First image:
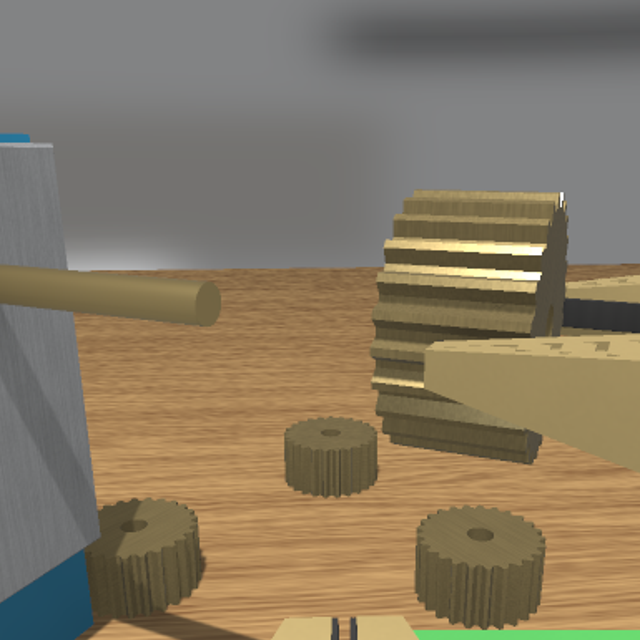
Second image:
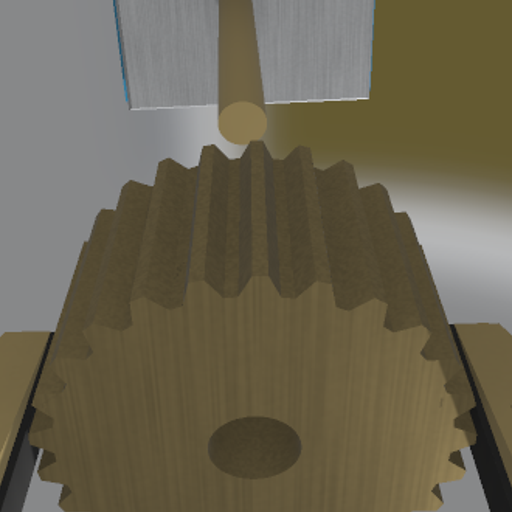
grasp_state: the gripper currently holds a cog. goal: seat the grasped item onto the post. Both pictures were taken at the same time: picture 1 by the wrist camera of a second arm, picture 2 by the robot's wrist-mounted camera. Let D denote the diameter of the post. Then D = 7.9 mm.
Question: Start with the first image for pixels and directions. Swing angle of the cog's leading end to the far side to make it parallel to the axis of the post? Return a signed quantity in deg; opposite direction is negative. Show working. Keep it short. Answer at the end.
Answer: Leading end at [414, 319]
20 mm back along its center line: [546, 331]
If it were straight, that would be at [545, 332]
The difference has a component of 0.6 px to the far side
At about 1.01 px/mm, that's 0.6 / 1.01 = 0.6 mm
Its back end leans asin(0.6 / 20) = 2° that way, so its leading end points to the near side
Answer: 2
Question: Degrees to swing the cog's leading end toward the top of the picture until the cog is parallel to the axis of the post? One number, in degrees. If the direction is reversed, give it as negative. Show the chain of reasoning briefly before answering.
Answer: Leading end at [414, 319]
20 mm back along its center line: [546, 331]
If it were straight, that would be at [545, 332]
The difference has a component of 1.1 px toward the top of the picture
At about 6.95 px/mm, that's 1.1 / 6.95 = 0.2 mm
Its back end leans asin(0.2 / 20) = 1° that way, so its leading end points toward the bottom of the picture
Answer: 1
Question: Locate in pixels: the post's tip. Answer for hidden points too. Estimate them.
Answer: [208, 304]
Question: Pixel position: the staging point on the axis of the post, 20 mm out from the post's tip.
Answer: [311, 314]
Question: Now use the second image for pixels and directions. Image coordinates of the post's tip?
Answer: [242, 123]
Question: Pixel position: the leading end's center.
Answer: [252, 289]
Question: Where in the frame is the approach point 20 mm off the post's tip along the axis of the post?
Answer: [246, 194]
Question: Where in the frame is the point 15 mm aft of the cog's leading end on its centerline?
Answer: [254, 398]
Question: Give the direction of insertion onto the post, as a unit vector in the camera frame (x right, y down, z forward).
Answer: [-0.06, -0.46, 0.89]
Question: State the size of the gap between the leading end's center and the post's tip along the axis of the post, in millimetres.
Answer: 37.9
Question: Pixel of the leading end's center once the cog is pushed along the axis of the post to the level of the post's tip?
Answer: [243, 127]
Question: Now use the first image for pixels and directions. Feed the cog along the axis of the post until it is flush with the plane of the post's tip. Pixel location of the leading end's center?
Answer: [208, 300]
